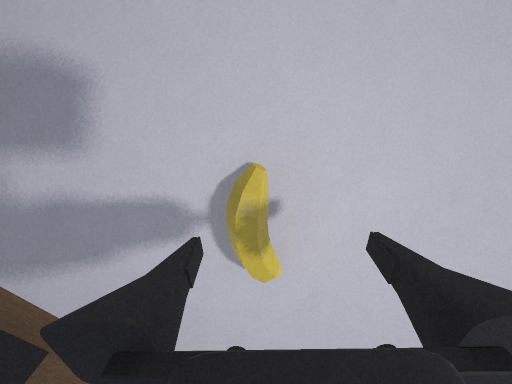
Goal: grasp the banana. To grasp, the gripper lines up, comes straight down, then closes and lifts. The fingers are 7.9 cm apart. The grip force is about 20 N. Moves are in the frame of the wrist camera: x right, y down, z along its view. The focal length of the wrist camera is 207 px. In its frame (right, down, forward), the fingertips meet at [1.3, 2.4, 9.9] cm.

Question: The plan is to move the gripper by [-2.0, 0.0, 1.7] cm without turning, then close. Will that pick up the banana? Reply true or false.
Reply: false
